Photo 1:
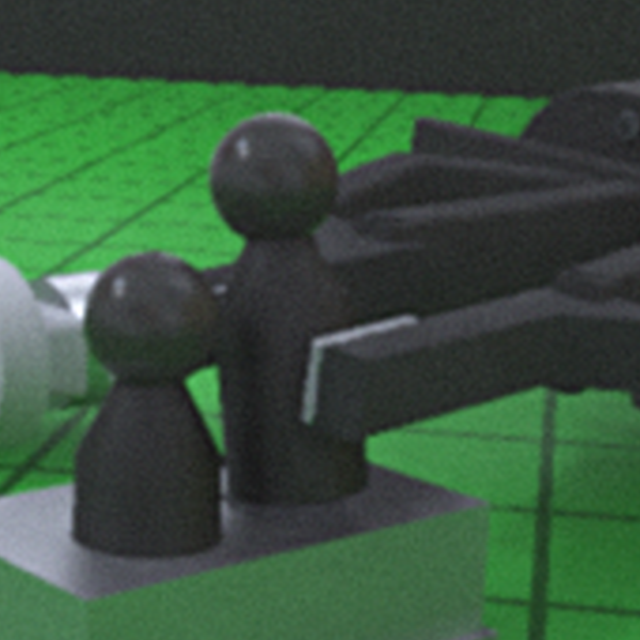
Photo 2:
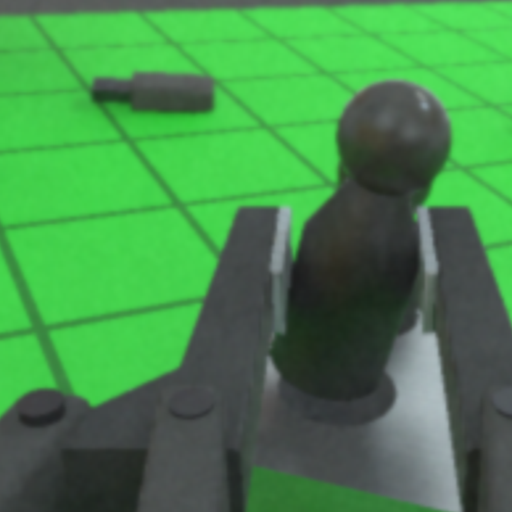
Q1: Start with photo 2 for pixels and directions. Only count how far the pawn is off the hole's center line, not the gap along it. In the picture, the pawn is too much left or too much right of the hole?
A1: Too much left
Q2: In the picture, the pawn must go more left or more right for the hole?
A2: More right
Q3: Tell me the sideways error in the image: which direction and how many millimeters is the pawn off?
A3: Left, 2 mm
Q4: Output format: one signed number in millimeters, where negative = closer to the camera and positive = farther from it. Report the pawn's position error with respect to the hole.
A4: 2
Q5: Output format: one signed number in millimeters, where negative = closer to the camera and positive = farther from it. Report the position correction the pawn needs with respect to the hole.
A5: -2
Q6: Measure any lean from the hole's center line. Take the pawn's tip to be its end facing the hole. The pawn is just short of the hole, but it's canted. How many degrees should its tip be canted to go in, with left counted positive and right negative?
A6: -8°
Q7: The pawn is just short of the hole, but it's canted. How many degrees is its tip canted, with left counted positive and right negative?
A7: +8°
